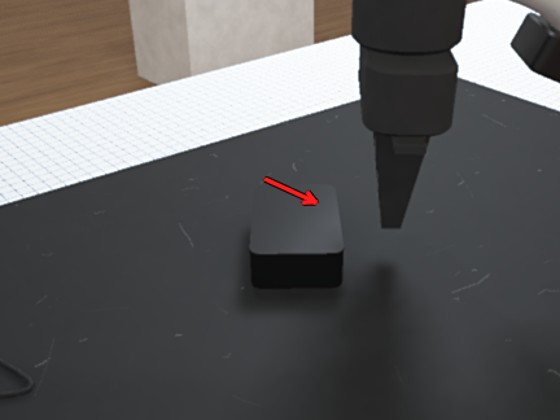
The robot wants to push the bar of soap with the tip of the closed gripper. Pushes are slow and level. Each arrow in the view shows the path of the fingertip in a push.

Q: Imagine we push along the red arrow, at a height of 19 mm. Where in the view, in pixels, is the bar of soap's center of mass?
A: (295, 232)

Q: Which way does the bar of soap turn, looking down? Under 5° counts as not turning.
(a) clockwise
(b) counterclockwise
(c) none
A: a
